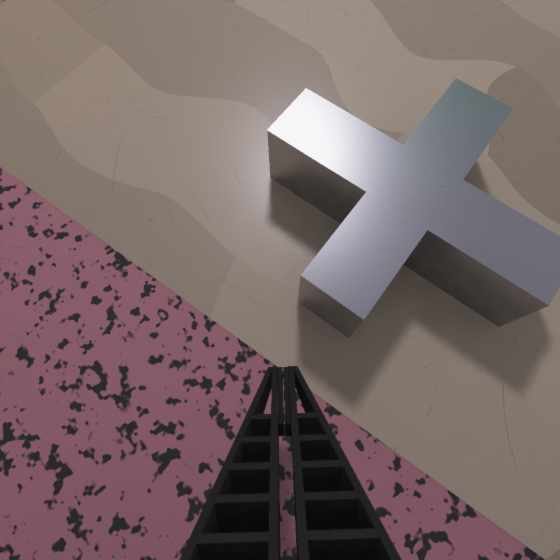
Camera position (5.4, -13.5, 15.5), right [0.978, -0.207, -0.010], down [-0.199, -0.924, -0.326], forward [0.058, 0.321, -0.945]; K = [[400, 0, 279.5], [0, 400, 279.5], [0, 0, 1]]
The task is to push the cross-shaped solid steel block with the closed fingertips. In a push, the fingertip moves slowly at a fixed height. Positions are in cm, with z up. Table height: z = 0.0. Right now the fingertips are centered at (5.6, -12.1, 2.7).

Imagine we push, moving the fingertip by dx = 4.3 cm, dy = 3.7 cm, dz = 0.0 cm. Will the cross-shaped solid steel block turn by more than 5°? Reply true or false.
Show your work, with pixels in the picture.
The push goes from (283, 372) to (380, 241).
In the picture, it goes mostly up.
The center of mass is at (402, 207). Projected to the push's height, it's at (411, 192).
The push's line passes through the center of mass.
Pushing up, through the center of mass, slides it with almost no turn.
Answer: false
